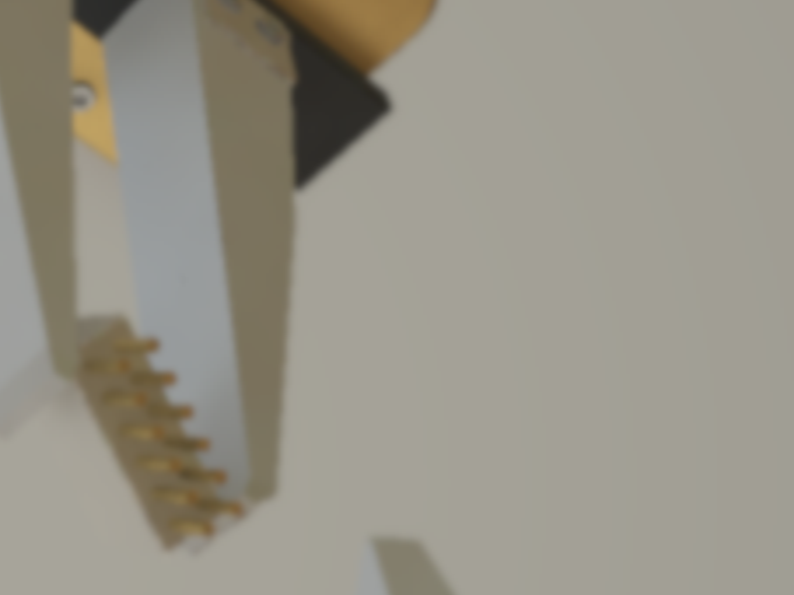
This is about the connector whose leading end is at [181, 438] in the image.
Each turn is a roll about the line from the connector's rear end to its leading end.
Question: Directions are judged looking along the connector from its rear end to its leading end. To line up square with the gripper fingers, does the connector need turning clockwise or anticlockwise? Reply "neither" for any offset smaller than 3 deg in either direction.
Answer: clockwise
